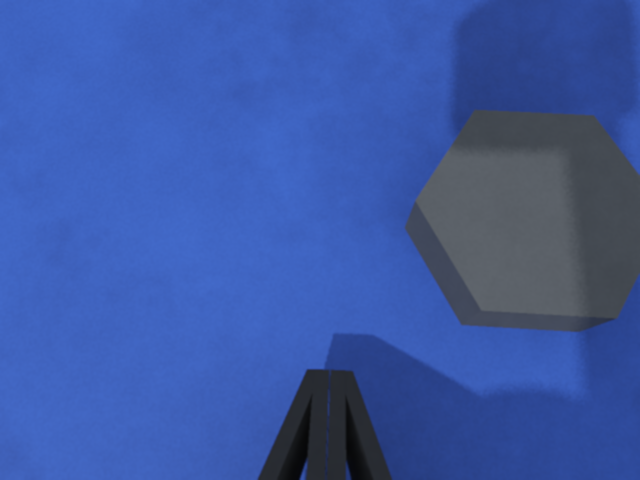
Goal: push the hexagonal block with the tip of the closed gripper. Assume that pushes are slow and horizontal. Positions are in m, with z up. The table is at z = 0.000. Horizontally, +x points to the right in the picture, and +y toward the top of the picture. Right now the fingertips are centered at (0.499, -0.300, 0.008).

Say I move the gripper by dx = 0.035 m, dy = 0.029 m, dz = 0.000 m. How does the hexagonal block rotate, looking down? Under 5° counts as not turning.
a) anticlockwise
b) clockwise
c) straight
c
